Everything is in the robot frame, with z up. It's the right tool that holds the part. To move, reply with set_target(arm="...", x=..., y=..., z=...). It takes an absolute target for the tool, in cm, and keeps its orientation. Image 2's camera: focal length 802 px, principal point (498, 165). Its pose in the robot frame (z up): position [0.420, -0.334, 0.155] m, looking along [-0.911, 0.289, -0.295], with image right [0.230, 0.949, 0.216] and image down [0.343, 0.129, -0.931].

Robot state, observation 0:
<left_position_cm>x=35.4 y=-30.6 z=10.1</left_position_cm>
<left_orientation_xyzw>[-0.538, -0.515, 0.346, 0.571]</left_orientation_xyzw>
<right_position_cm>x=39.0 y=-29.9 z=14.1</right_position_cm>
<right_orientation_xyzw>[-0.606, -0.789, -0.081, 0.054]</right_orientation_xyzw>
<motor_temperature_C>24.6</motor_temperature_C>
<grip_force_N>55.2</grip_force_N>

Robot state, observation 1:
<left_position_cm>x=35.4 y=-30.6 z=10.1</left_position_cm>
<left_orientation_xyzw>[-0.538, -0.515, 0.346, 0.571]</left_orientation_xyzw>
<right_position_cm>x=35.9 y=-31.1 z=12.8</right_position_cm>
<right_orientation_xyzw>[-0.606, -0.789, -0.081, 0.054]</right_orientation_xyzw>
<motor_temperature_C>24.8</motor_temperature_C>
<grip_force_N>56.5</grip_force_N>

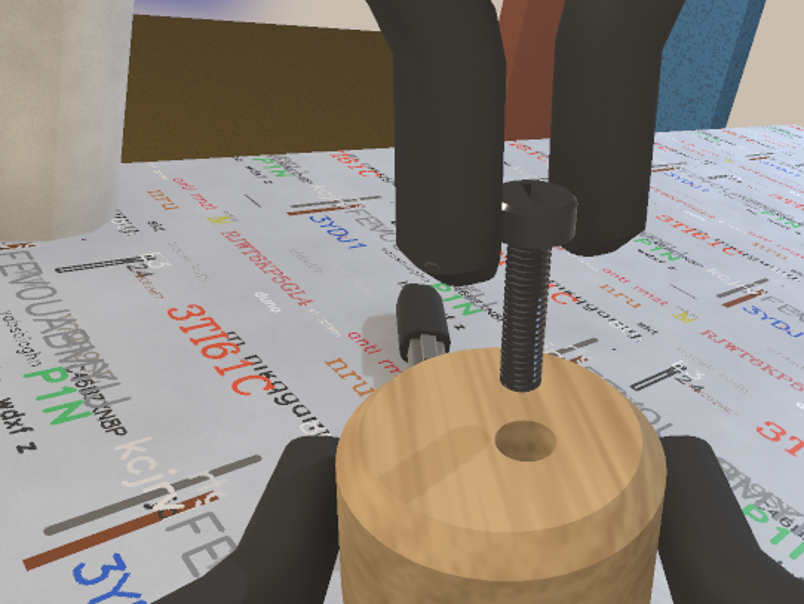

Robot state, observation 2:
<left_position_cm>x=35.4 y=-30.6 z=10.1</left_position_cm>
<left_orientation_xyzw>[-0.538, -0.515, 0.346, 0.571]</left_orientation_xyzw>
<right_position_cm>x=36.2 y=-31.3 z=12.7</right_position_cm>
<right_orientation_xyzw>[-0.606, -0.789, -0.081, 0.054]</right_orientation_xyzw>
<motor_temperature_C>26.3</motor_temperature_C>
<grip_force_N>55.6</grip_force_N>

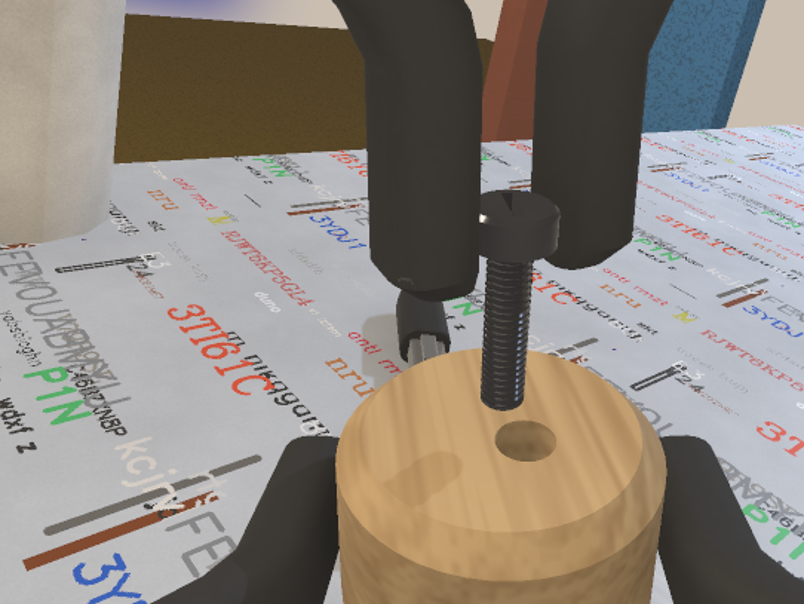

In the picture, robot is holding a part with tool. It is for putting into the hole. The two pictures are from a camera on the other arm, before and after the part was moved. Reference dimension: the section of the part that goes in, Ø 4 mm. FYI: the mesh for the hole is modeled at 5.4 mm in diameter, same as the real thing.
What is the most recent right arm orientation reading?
[-0.606, -0.789, -0.081, 0.054]
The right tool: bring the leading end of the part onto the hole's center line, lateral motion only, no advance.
set_target(arm="right", x=36.5, y=-31.1, z=12.7)
